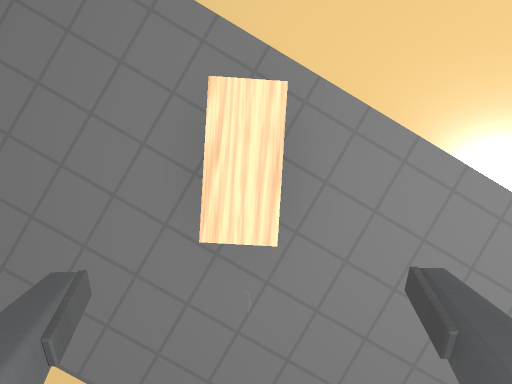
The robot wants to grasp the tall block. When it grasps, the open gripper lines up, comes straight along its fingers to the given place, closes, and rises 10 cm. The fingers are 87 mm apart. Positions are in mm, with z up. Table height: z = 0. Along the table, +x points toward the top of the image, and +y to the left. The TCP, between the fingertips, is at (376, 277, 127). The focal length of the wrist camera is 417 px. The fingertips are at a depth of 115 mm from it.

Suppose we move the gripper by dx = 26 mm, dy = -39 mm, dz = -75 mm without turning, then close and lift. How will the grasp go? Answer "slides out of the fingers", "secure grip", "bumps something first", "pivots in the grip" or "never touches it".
bumps something first

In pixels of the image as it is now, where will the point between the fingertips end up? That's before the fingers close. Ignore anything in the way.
(332, 181)

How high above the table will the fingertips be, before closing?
53 mm

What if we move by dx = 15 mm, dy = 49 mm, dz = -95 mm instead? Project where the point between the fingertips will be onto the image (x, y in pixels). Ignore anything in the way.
(147, 203)

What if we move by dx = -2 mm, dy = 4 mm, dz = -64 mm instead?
(237, 247)
